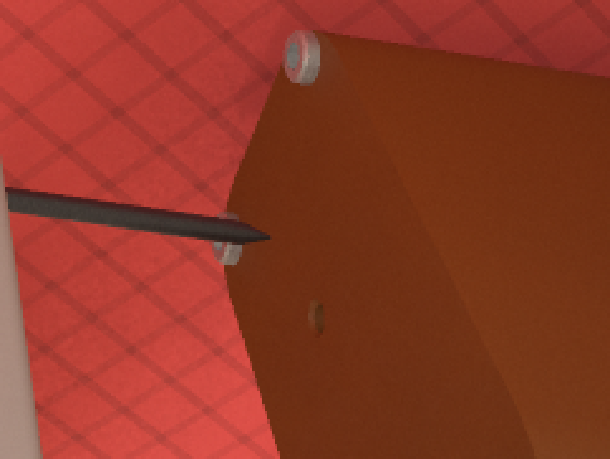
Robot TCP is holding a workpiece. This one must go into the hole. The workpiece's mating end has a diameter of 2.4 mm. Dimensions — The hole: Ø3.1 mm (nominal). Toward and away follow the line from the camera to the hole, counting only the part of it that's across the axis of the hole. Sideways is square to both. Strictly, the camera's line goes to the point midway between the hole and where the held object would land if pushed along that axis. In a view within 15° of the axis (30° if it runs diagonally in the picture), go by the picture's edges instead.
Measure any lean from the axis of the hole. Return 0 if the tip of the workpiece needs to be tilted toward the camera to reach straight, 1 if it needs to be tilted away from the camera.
0

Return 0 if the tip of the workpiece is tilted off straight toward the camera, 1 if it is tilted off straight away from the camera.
1

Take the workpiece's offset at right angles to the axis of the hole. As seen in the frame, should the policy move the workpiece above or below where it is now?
Below

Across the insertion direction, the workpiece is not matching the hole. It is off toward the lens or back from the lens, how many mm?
Toward the lens, 19 mm.

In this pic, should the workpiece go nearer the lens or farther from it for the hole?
Farther

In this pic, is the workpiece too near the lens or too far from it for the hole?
Too near
